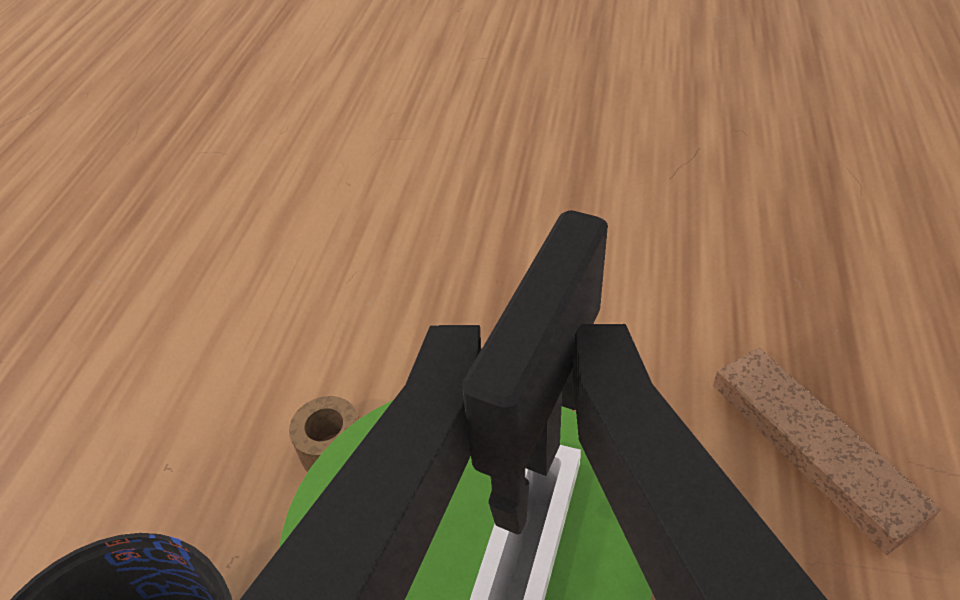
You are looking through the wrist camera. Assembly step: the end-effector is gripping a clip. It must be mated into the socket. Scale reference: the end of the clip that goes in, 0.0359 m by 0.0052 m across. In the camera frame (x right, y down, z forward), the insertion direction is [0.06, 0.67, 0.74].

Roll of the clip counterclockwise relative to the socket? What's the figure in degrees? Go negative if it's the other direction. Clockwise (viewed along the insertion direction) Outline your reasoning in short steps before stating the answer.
Across its bottom, its midline runs from [528, 452] to [553, 462]
Matched to the socket, that would run from [527, 454] to [553, 460]
So it's rolled about 7° clockwise
Answer: -7
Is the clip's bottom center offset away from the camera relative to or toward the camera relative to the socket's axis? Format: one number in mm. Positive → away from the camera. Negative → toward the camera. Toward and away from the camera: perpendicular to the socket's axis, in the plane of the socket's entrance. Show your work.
Bottom at [540, 457], socket at [525, 531]
Gap along the axis ≈ 19.4 mm
Pushed straight in, it lands at [540, 505]
Its miss has a component of 26.8 px away from the camera
Scale that way ≈ 4.49 px/mm
Offset = 26.8 / 4.49 = 6.0 mm
Answer: 6.0
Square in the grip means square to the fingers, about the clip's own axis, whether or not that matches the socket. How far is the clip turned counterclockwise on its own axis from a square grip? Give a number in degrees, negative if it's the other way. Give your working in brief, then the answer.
Across its bottom, its midline runs from [528, 452] to [553, 462]
Square in the fingers, that would run from [526, 457] to [554, 457]
So it's rolled about 23° clockwise
Answer: -23
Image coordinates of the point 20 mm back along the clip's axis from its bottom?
[540, 397]
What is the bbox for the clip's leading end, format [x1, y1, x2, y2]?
[493, 389, 582, 535]
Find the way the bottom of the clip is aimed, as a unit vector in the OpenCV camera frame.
[0.06, 0.67, 0.74]
